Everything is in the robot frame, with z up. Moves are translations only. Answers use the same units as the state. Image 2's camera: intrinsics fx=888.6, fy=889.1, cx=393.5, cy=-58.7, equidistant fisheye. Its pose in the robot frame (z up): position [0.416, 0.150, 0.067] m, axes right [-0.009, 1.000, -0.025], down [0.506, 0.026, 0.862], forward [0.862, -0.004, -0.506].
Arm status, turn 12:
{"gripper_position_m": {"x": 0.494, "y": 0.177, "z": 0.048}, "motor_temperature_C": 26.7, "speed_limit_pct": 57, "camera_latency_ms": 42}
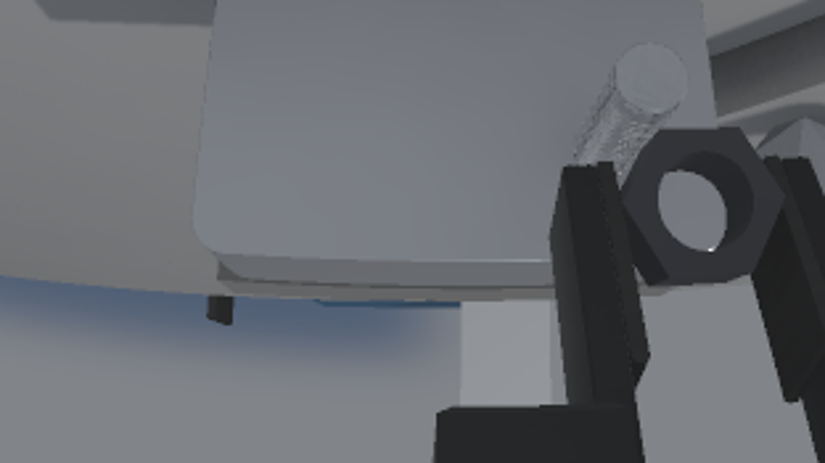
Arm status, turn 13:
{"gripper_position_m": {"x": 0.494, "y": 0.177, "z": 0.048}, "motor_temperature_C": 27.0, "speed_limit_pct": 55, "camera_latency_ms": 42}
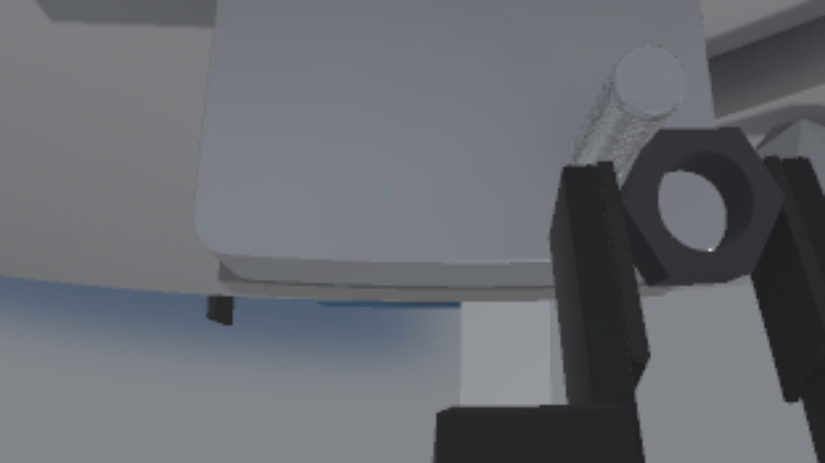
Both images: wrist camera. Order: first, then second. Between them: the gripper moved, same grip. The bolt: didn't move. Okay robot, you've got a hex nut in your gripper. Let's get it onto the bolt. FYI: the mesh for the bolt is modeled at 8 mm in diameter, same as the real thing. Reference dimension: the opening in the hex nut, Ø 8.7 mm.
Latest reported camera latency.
42 ms
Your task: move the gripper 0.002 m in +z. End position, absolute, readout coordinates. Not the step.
{"x": 0.494, "y": 0.177, "z": 0.050}
